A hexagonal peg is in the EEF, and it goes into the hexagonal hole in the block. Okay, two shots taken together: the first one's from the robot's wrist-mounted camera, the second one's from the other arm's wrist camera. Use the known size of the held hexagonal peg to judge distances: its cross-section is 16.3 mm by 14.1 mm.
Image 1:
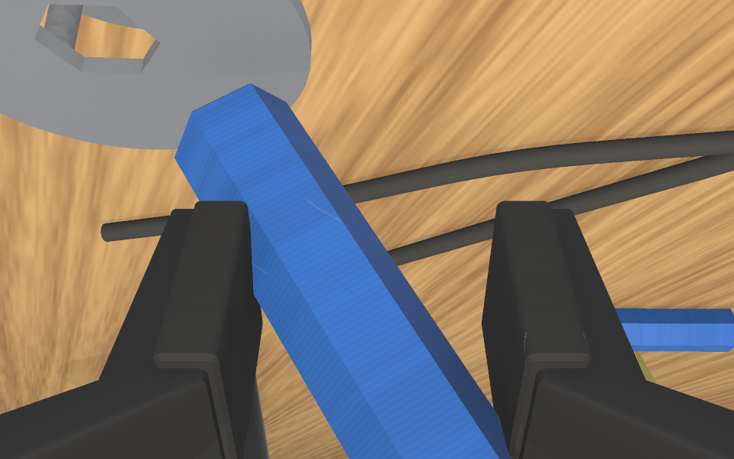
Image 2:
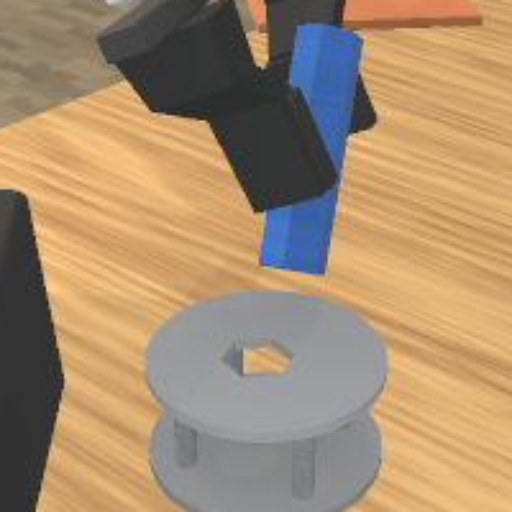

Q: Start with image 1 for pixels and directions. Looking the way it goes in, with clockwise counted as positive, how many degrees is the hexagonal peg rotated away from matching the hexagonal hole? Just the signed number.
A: -3
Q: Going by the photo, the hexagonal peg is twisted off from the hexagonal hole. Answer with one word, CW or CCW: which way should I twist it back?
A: CW
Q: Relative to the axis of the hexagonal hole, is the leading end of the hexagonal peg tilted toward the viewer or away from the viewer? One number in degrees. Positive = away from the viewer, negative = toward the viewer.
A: 12
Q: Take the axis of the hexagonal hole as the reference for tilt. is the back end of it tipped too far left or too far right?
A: right
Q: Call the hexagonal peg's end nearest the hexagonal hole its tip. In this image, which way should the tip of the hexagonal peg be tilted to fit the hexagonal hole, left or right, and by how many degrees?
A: Right, 30 degrees
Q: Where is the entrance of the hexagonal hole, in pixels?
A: (97, 41)
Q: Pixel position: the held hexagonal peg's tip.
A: (229, 127)
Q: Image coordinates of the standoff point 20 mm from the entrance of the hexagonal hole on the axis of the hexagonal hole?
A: (73, 172)
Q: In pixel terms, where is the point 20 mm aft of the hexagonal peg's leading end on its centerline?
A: (305, 247)
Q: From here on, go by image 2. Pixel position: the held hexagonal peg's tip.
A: (291, 270)
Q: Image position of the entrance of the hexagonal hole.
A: (257, 356)
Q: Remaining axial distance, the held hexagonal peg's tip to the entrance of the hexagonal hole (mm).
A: 12.4 mm
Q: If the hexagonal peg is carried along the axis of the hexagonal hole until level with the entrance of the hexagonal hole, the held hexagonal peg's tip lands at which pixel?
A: (290, 315)
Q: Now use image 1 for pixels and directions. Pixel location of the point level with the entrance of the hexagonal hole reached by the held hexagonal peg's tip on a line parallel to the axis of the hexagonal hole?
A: (236, 48)
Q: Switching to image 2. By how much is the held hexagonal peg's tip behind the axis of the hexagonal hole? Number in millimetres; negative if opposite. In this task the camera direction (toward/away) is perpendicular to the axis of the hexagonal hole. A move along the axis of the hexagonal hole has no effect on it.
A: 17.0
